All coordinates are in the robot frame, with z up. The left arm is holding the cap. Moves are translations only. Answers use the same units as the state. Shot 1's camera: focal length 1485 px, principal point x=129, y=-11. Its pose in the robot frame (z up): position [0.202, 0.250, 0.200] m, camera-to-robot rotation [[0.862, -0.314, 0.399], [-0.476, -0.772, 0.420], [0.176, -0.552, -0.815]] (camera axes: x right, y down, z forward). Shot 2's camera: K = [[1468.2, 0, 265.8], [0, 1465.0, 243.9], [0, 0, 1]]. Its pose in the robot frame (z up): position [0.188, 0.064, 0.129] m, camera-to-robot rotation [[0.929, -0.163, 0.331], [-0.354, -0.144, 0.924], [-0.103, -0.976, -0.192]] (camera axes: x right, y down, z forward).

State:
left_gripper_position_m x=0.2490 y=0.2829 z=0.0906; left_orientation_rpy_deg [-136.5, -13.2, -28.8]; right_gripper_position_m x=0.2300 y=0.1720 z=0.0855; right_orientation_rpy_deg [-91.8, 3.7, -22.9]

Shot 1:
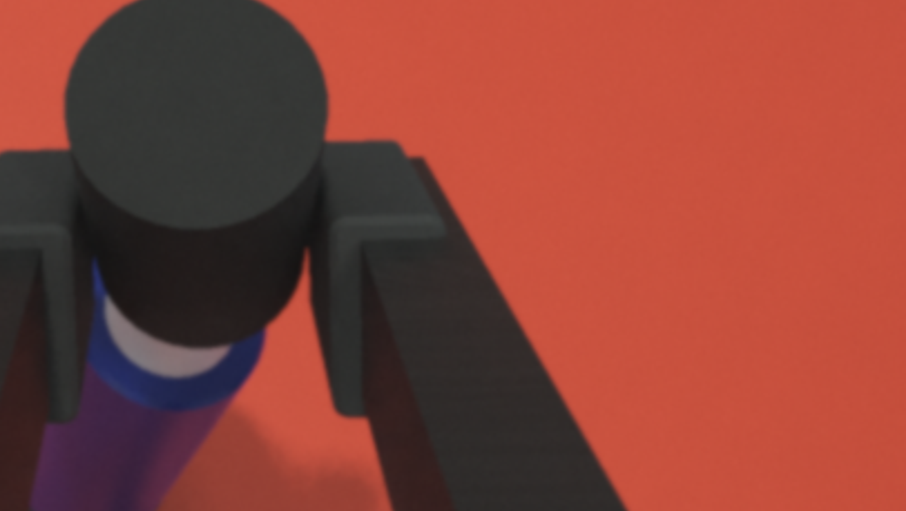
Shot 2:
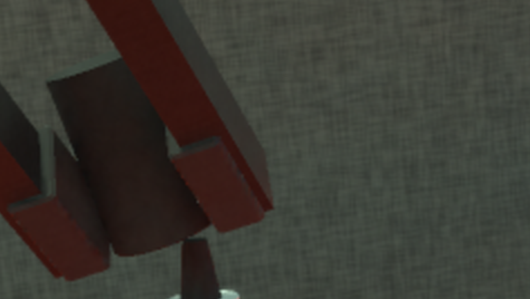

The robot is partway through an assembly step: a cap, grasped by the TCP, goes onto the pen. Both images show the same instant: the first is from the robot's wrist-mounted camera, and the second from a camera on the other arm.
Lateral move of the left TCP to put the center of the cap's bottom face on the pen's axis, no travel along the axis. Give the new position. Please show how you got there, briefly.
Now at x=0.2490 y=0.2829 z=0.0906
Move by x=0.0052 y=0.0029 z=0.0000
x: 0.2490 + 0.0052 = 0.2542
y: 0.2829 + 0.0029 = 0.2858
z: 0.0906 + 0.0000 = 0.0906
Answer: x=0.2542 y=0.2858 z=0.0906
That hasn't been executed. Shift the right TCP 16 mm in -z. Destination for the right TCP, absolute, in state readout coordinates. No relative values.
x=0.2300 y=0.1720 z=0.0695
